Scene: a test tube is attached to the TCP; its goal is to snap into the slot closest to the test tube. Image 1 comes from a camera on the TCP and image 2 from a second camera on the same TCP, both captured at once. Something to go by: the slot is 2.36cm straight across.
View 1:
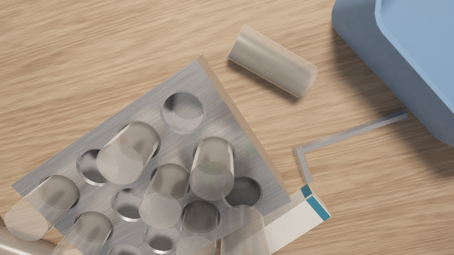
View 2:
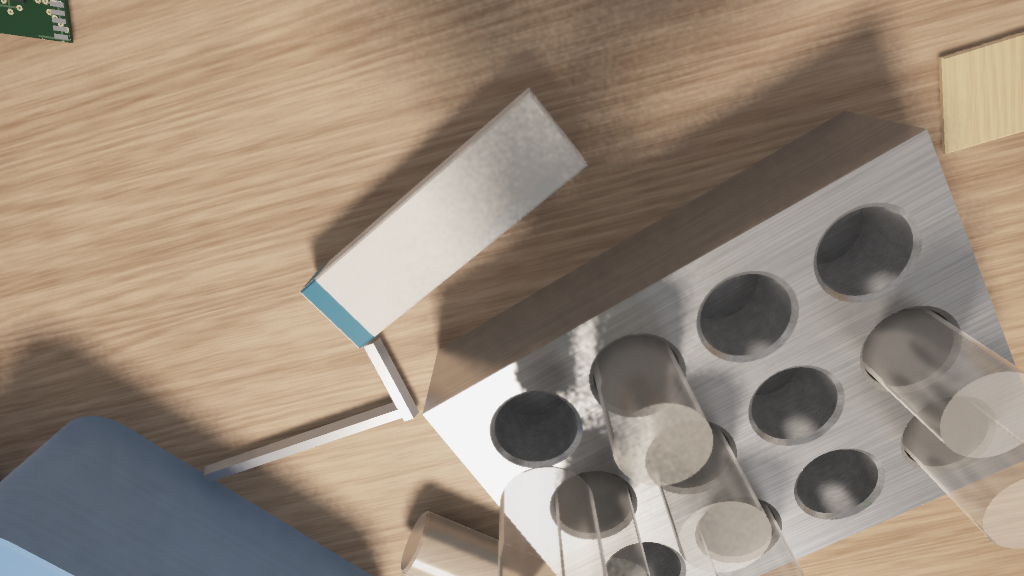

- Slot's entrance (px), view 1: (242, 194)
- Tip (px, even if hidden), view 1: (242, 221)
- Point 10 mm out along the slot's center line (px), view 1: (243, 203)
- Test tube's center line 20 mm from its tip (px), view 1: (244, 250)
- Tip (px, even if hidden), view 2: (546, 502)
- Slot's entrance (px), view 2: (536, 430)
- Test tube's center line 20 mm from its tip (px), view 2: (551, 567)
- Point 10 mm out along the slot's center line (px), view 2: (537, 453)
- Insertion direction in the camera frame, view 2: [0.00, -0.38, 0.92]
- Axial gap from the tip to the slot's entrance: 27.0 mm
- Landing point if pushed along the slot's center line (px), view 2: (541, 433)
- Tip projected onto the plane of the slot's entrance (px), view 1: (239, 192)
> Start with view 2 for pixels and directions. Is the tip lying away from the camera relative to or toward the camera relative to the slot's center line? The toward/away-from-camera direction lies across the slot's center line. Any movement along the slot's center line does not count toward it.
Away
